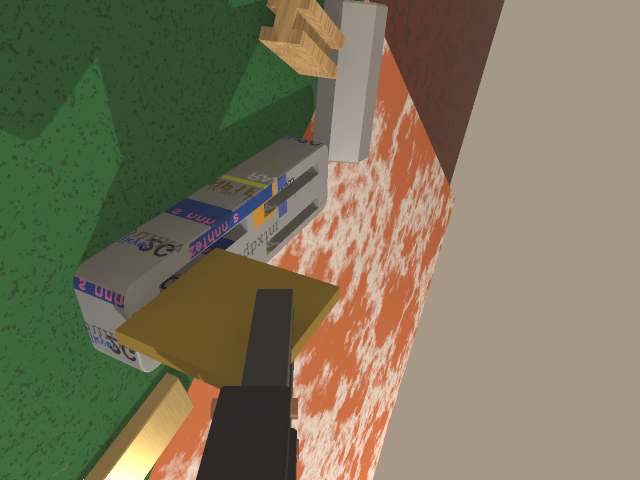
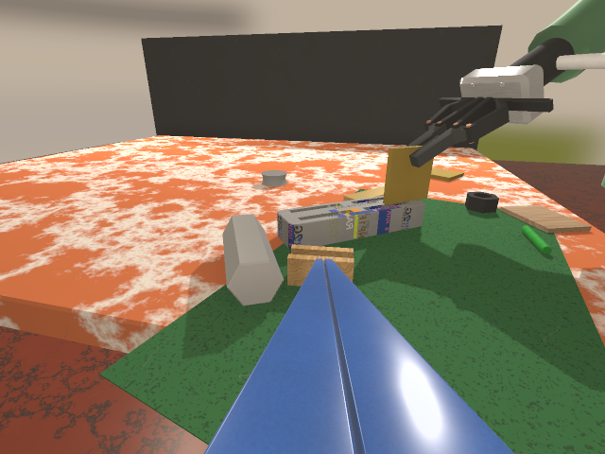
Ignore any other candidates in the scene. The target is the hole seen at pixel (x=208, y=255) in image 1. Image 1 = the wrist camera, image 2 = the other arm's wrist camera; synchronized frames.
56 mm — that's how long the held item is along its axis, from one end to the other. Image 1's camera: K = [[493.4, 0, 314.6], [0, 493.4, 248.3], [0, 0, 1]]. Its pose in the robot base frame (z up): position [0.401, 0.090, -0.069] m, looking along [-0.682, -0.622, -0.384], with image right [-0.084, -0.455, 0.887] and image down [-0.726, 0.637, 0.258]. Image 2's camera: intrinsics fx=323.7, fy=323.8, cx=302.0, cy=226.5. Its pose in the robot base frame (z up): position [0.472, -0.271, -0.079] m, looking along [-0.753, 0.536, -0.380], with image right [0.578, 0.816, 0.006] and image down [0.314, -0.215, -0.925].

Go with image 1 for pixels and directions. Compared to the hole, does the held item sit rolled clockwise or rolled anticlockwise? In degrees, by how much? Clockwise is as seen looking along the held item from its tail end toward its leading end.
anticlockwise, 1 degree
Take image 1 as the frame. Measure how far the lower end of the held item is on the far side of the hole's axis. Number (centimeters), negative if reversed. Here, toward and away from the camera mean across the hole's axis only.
-1.7
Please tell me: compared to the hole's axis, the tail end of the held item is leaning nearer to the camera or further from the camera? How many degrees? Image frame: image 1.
0 degrees
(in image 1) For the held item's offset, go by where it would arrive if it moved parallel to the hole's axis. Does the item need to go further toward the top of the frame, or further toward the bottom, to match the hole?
Further toward the top
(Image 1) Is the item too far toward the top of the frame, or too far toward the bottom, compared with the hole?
Too far toward the bottom
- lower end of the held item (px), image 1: (172, 290)
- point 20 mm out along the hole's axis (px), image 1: (248, 268)
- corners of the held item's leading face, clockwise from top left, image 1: (114, 330), (216, 247), (217, 259), (118, 343)
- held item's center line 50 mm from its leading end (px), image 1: (287, 333)
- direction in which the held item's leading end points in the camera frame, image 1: [-0.89, -0.26, 0.39]
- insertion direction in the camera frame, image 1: [-0.89, -0.26, 0.38]
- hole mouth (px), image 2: (387, 205)
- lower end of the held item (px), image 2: (405, 200)
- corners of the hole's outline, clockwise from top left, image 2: (362, 207), (406, 201), (411, 203), (366, 210)
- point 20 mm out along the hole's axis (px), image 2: (389, 186)
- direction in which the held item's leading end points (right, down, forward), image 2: [-0.01, 0.92, 0.38]
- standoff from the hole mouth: 0.2 cm
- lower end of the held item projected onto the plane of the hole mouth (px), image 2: (405, 202)
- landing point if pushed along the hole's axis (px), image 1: (168, 289)
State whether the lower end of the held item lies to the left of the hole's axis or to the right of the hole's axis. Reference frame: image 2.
right
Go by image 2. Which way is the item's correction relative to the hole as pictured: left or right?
Left
